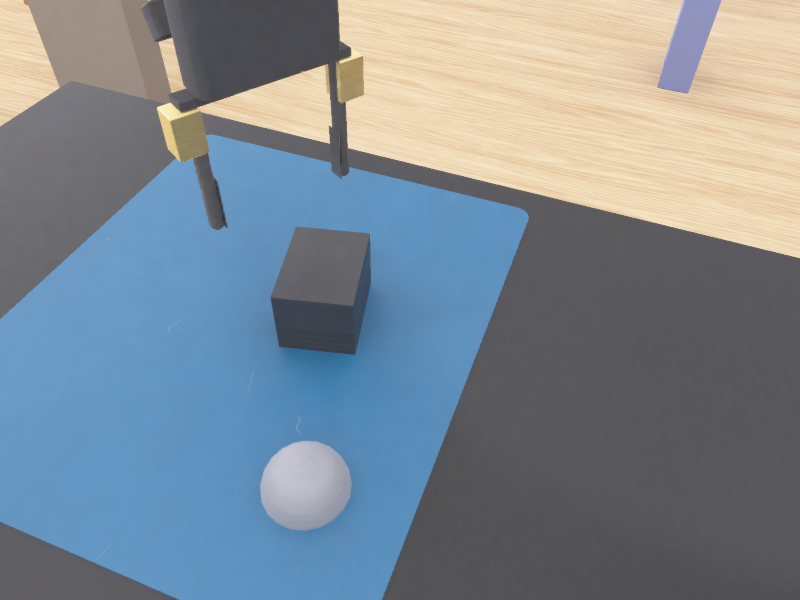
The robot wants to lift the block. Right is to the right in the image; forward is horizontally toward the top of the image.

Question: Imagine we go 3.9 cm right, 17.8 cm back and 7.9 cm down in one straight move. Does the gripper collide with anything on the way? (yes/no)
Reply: yes
